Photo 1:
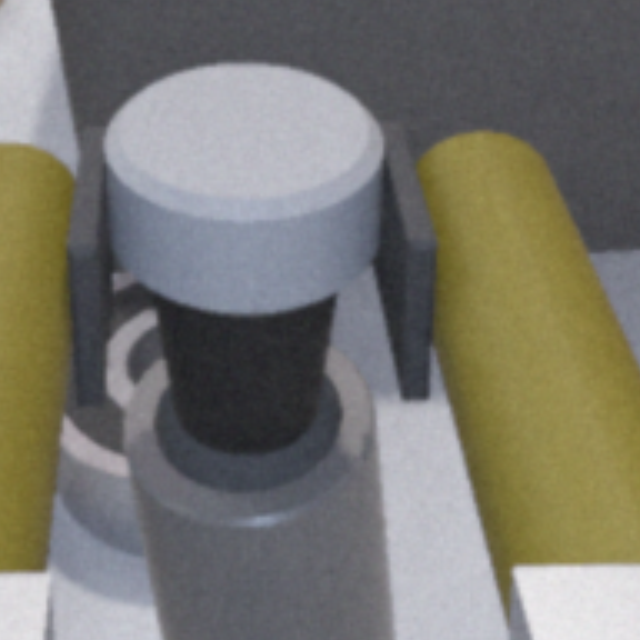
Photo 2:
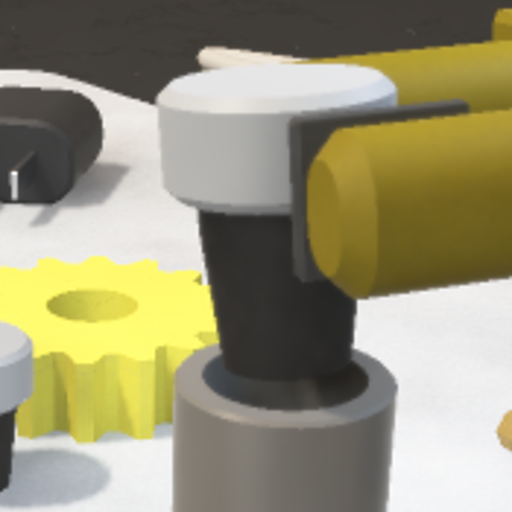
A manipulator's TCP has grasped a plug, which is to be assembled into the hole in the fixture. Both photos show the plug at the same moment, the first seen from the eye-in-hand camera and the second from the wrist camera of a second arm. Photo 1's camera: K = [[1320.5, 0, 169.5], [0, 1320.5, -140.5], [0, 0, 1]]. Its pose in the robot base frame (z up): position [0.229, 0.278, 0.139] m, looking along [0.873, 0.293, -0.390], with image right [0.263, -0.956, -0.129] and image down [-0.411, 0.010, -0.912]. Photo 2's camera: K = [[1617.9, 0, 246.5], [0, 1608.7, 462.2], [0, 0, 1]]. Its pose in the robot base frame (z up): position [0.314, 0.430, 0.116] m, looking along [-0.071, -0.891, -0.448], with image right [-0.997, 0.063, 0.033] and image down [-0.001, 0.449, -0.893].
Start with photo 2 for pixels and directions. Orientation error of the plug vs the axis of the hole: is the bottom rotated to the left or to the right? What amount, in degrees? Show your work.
Bottom at (287,359)
20 mm back along its center line: (277,128)
If it were straight, that would be at (298,132)
The difference has a component of 21.0 px to the left
At about 12.34 px/mm, that's 21.0 / 12.34 = 1.7 mm
Its tail end leans asin(1.7 / 20) = 5° that way, so its bottom points to the right
Answer: right, 5°

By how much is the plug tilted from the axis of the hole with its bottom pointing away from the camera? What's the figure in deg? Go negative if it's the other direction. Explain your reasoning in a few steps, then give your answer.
Bottom at (287,359)
20 mm back along its center line: (277,128)
If it were straight, that would be at (298,132)
The difference has a component of 4.9 px further from the camera
At about 3.22 px/mm, that's 4.9 / 3.22 = 1.5 mm
Its tail end leans asin(1.5 / 20) = 4° that way, so its bottom points nearer to the camera
Answer: -4

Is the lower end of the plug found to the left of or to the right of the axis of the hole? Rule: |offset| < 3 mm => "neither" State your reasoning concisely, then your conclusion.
Bottom at (287,359), hole at (285,376)
Gap along the axis ≈ 1.5 mm
Pushed straight in, it lands at (286,376)
Its miss has a component of 0.7 px to the right
Scale that way ≈ 11.55 px/mm
Offset = 0.7 / 11.55 = 0.1 mm
Answer: neither
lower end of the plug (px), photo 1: (245,399)
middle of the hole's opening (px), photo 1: (247,413)
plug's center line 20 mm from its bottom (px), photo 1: (243,173)
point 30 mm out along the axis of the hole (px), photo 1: (200,81)
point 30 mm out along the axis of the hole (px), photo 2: (302,26)
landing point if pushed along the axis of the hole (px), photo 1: (247,414)

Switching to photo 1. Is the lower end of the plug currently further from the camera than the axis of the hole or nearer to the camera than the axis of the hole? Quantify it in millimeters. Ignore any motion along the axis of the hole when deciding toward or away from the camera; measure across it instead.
nearer, 0.1 mm

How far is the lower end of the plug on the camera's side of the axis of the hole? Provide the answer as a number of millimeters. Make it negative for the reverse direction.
0.1

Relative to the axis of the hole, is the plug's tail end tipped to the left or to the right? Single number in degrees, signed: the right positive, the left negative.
6
